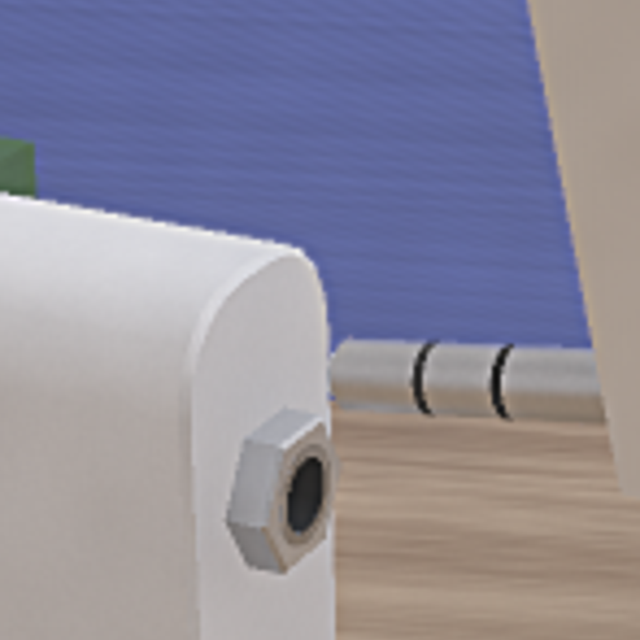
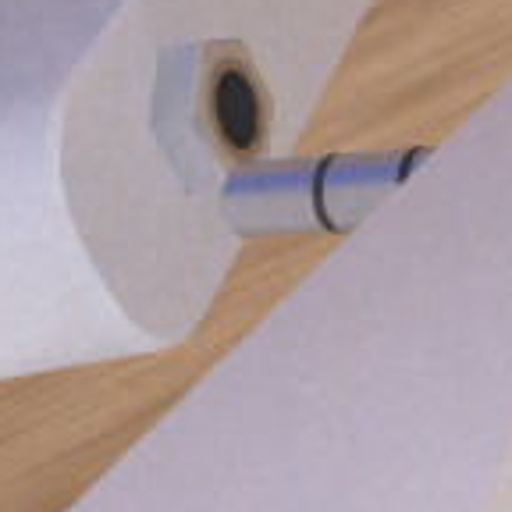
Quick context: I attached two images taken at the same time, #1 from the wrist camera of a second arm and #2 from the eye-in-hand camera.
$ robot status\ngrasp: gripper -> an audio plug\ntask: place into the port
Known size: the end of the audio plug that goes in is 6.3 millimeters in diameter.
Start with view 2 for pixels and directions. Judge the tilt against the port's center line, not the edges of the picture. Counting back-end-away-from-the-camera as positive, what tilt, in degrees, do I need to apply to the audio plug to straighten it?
7 degrees
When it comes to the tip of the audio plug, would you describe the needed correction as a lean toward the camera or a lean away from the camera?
Toward
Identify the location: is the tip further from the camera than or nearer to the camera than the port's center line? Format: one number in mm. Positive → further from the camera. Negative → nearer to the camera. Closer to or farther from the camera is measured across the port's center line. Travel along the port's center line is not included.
-11
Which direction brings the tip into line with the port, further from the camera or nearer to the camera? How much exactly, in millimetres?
Further, 11 mm
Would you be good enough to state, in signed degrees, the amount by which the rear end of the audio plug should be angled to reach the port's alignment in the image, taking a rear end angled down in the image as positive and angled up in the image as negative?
-5°
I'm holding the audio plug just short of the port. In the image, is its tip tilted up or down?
Up
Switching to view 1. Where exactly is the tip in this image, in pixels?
[340, 374]
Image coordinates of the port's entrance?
[305, 495]
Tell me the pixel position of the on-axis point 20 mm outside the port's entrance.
[507, 537]
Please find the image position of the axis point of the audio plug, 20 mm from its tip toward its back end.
[544, 384]
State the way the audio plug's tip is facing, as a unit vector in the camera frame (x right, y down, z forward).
[-0.92, -0.04, 0.38]
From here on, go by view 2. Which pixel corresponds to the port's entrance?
[236, 109]
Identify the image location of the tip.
[236, 200]
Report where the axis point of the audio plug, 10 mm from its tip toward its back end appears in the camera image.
[345, 192]
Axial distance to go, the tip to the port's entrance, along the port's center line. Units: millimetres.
4 mm
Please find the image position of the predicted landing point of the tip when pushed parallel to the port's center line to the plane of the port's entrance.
[187, 210]
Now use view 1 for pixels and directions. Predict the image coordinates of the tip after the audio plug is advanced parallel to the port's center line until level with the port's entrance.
[296, 365]
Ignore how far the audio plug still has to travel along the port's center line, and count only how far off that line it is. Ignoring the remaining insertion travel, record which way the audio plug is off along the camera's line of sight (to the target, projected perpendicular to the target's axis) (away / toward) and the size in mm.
Toward, 7 mm
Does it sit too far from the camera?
No.
